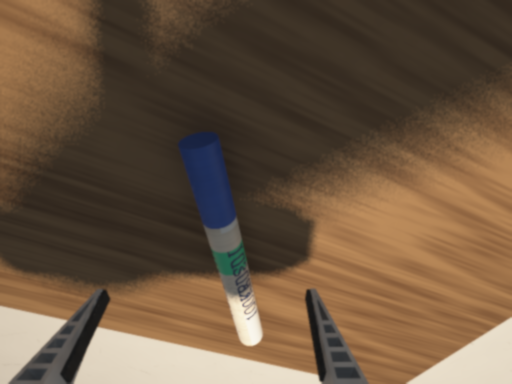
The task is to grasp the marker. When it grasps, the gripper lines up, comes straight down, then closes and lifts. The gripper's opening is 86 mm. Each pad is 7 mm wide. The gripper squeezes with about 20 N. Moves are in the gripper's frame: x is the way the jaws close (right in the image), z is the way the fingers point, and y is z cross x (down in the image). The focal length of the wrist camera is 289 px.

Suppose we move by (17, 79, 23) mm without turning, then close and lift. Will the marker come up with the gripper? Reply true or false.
false

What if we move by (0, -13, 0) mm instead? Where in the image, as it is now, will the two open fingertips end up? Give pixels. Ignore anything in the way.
(100, 273) and (308, 273)
